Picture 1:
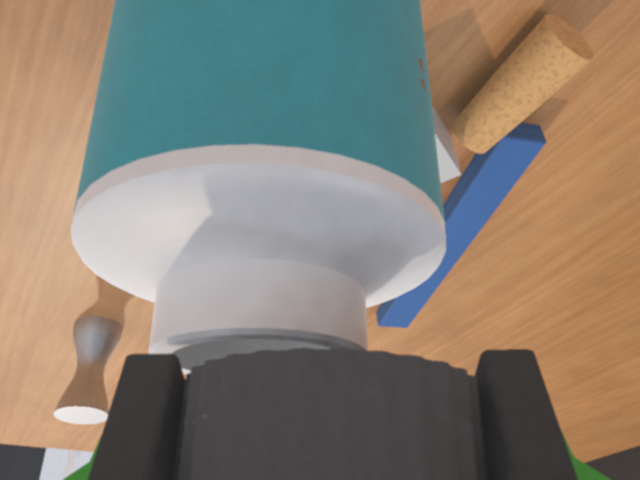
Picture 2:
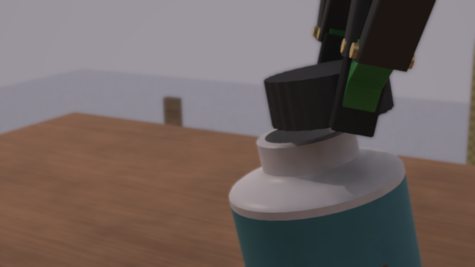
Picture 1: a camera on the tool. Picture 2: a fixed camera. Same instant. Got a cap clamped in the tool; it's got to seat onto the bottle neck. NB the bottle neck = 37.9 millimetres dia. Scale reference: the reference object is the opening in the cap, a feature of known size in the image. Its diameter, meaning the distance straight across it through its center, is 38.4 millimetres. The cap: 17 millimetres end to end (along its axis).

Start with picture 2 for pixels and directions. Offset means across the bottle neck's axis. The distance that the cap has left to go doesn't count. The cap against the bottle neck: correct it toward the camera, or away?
away

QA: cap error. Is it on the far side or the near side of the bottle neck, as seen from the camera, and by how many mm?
Near side, 11.4 mm

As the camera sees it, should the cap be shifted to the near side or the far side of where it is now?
the far side

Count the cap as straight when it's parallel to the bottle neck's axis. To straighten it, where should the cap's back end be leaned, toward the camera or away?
It should be leaned toward the camera.

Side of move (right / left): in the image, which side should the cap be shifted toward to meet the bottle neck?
Left

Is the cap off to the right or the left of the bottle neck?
It's off to the right.
